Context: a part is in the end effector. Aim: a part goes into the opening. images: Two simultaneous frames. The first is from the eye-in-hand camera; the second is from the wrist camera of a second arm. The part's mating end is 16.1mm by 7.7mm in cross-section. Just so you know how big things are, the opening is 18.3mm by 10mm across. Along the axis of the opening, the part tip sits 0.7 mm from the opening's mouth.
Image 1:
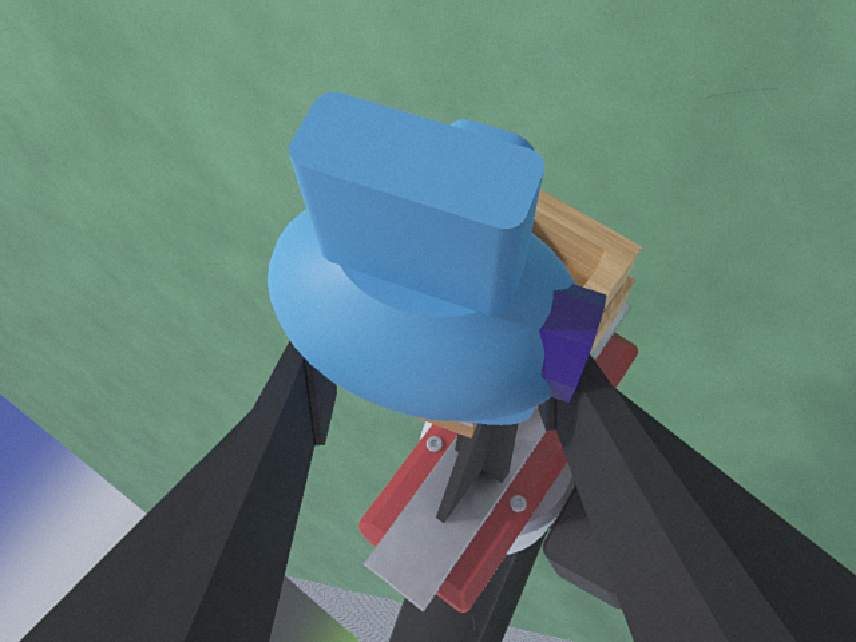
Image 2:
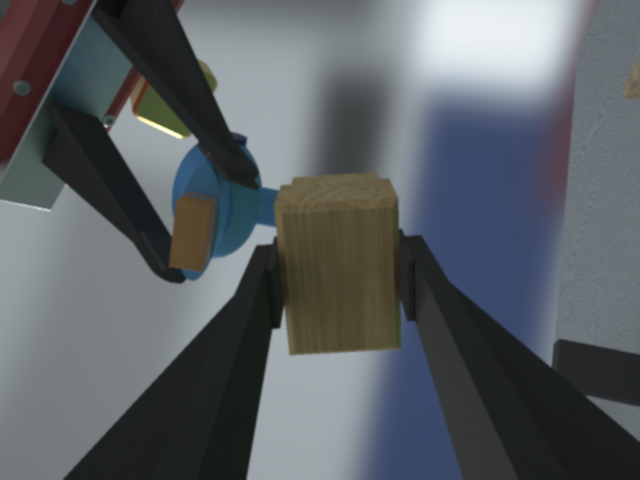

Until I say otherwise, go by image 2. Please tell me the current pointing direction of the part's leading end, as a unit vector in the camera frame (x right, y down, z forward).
[0.00, 0.35, -0.94]
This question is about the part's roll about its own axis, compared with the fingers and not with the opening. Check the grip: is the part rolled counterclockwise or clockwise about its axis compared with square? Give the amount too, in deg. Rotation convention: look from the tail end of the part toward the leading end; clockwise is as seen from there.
Clockwise, 25°
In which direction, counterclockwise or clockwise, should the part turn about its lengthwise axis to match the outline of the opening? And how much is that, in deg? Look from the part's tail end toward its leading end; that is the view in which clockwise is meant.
Clockwise, 15°
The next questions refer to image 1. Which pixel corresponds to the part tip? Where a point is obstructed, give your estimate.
(431, 399)
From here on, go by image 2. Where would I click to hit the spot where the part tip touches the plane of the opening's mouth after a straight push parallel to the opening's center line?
(187, 240)
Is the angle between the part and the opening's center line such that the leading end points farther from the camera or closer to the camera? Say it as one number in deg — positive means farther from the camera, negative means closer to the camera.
0
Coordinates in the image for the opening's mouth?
(337, 232)
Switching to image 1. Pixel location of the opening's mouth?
(547, 245)
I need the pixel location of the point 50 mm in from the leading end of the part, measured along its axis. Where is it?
(420, 230)
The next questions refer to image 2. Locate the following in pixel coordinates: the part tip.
(188, 239)
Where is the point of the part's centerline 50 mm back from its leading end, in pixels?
(226, 186)
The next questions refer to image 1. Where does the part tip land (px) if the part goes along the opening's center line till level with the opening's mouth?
(431, 400)
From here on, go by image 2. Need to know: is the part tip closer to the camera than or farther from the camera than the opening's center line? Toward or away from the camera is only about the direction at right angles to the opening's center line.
Farther
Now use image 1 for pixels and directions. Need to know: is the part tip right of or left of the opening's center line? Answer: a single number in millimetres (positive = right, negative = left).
-16
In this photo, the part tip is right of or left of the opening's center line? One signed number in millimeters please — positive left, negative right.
+16
